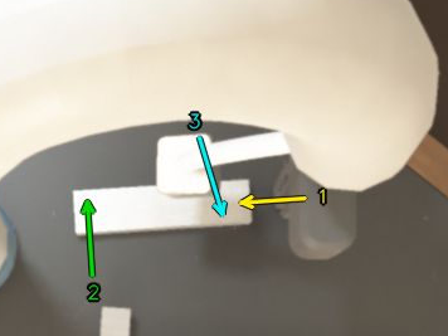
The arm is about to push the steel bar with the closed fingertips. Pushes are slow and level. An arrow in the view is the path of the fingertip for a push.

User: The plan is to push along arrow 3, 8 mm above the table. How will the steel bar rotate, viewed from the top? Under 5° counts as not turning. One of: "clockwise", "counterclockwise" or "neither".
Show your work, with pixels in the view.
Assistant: The push goes from (199, 138) to (222, 213).
In the view, it goes mostly down.
The center of mass is at (162, 207).
The push's line passes right of the center of mass.
Pushing down, right of the center of mass, turns it clockwise.
Answer: clockwise
